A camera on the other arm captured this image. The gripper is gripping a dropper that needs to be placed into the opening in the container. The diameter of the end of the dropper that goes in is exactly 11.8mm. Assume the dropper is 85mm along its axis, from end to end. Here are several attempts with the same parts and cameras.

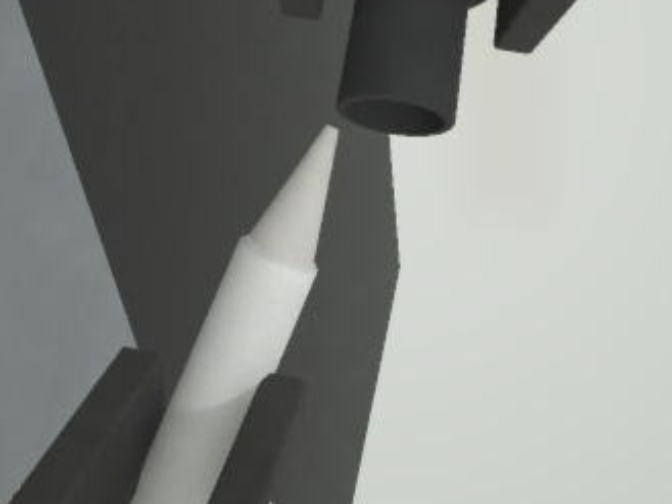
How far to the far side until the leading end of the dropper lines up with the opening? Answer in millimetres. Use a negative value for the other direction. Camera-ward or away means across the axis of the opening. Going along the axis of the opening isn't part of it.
-1.5
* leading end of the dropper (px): (332, 127)
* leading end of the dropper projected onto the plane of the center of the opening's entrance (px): (335, 110)
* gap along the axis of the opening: 3.0 mm

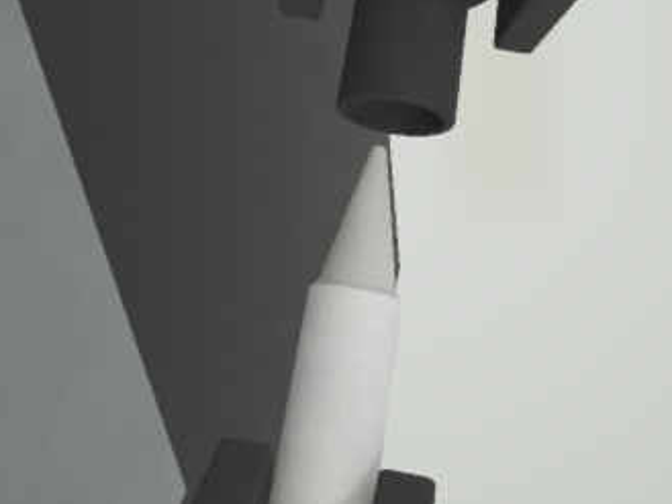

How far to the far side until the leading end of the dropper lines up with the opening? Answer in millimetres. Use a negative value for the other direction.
2.2
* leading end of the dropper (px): (379, 148)
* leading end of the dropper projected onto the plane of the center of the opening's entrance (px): (384, 112)
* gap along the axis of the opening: 6.3 mm

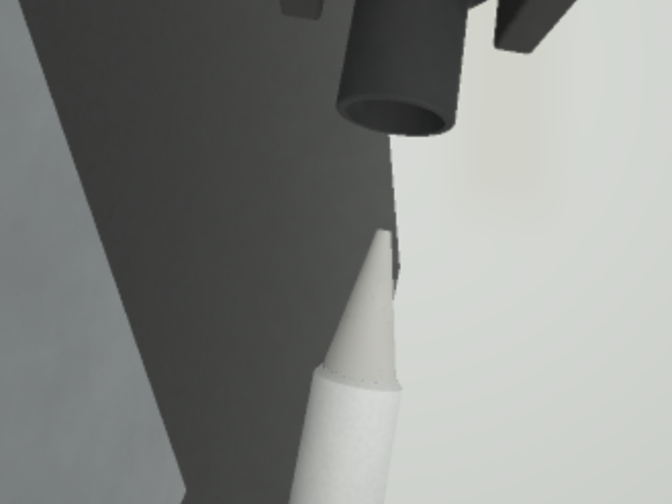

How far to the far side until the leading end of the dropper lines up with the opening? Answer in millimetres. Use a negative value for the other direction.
-4.4
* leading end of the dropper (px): (384, 230)
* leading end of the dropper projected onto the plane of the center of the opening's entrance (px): (399, 126)
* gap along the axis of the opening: 18.2 mm

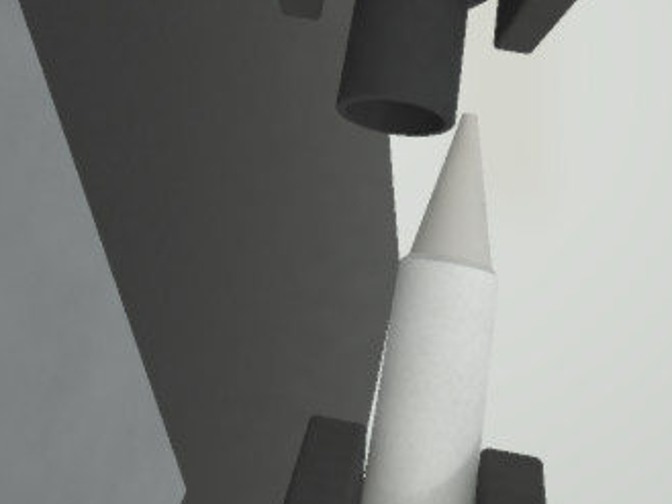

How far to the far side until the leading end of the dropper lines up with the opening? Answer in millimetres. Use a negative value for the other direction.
10.4
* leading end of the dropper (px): (469, 115)
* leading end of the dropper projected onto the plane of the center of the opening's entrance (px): (470, 107)
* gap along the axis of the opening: 1.4 mm

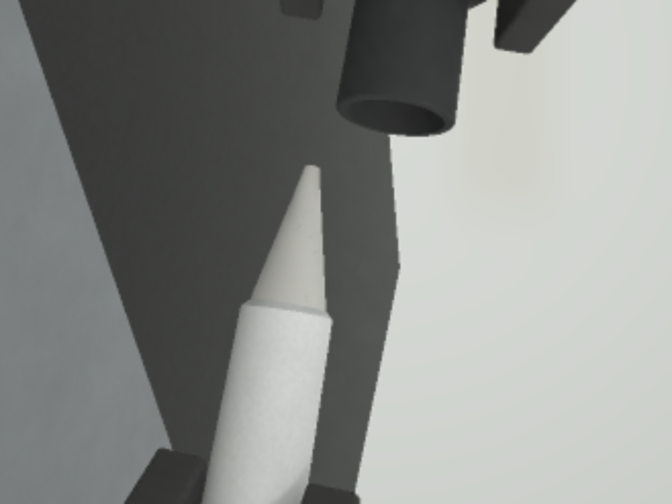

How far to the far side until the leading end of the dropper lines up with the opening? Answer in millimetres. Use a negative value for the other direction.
-1.7
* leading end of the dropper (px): (312, 167)
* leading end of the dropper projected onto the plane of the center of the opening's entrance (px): (323, 109)
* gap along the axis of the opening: 10.4 mm

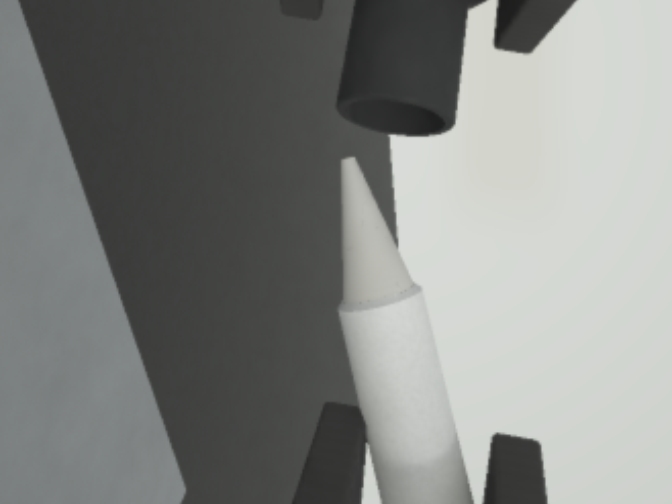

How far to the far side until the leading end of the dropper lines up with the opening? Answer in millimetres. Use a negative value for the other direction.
-1.0
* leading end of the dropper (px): (347, 158)
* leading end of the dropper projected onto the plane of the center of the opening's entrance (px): (355, 113)
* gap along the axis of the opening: 8.0 mm

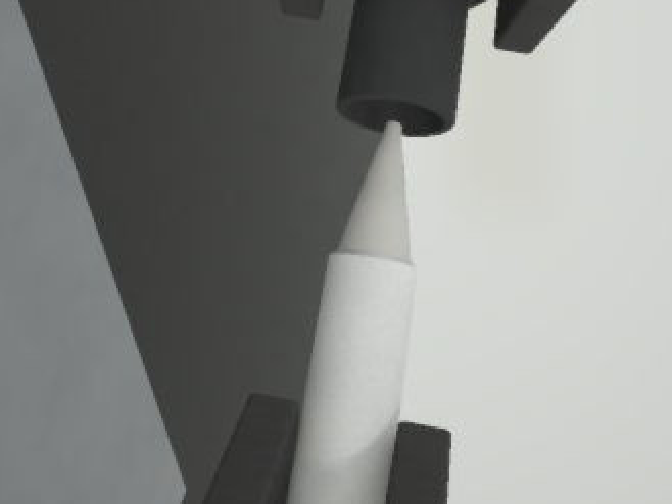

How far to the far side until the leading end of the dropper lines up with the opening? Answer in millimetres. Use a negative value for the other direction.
0.0
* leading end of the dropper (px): (393, 123)
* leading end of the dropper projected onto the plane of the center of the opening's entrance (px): (394, 118)
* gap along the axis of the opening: 1.0 mm

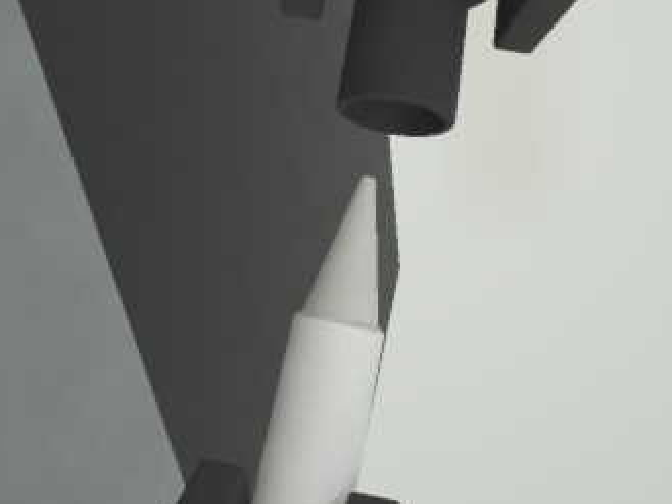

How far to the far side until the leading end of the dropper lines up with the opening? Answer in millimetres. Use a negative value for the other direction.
-1.0
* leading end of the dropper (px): (368, 178)
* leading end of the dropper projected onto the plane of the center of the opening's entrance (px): (378, 117)
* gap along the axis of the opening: 10.8 mm
